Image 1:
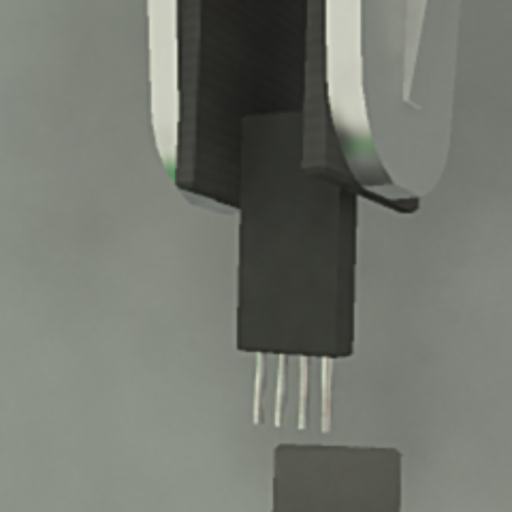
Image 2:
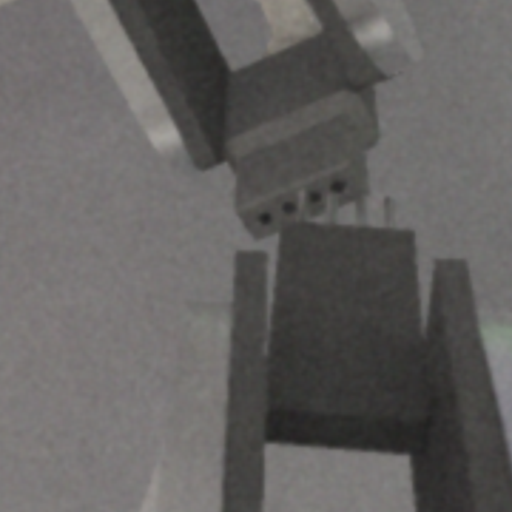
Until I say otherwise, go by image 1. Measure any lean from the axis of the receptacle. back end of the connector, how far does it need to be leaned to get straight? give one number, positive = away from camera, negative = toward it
+7°

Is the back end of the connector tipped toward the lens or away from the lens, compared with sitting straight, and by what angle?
Toward the lens, 7°

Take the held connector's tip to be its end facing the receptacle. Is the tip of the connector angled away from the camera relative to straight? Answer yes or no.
yes

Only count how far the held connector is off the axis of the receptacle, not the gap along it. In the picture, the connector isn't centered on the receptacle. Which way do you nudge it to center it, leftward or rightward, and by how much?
Rightward, 4.5 mm

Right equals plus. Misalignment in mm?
-4.5 mm

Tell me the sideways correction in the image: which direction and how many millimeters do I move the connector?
Right, 4.5 mm
